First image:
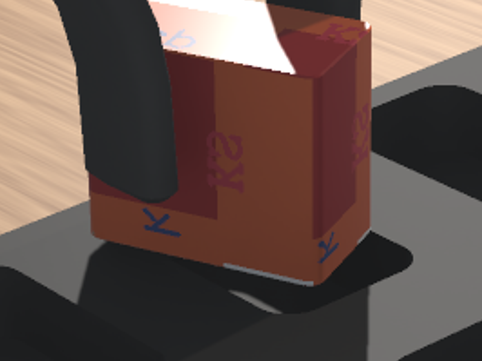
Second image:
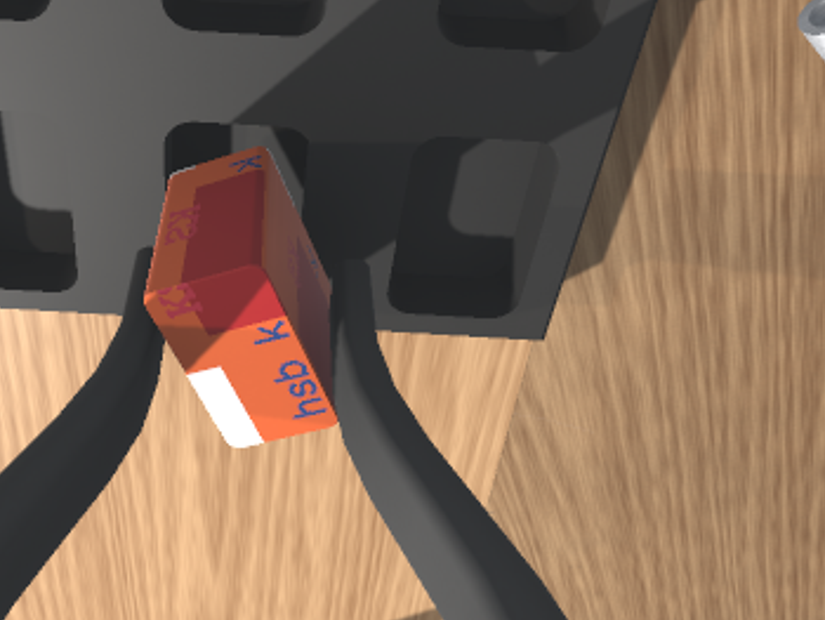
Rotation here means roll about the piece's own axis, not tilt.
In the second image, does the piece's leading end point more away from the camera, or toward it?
away

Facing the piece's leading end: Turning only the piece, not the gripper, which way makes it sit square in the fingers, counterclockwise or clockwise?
counterclockwise

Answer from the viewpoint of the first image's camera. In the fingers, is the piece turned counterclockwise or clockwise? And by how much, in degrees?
counterclockwise, 24°

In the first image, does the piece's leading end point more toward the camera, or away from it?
away
